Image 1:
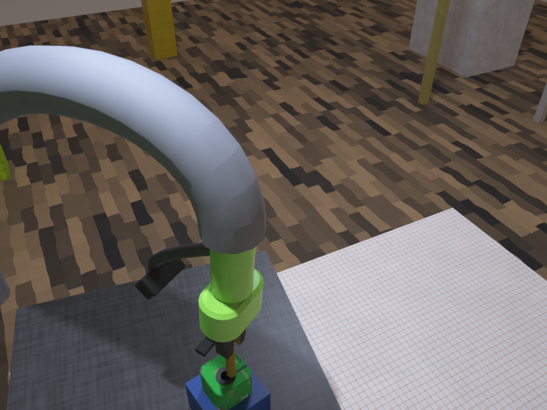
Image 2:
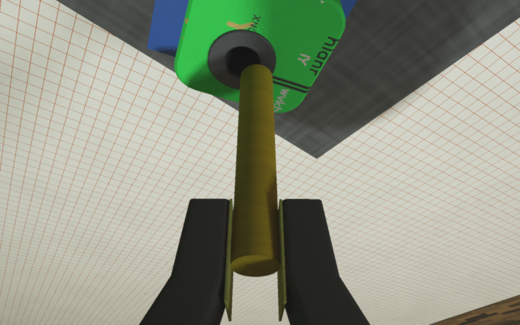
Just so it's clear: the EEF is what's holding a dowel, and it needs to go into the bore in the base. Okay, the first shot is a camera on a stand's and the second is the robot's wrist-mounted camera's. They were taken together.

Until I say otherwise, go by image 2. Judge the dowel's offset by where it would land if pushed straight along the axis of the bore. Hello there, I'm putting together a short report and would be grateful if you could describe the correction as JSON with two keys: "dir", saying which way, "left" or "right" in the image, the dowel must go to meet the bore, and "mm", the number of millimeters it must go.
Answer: {"dir": "left", "mm": 5.3}
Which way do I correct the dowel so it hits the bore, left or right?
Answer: left
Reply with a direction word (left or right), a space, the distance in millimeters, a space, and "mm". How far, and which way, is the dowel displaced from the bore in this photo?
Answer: right 5.3 mm
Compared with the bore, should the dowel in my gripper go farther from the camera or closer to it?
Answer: It should go closer to the camera.
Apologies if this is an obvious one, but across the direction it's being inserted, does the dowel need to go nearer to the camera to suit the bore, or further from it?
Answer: nearer
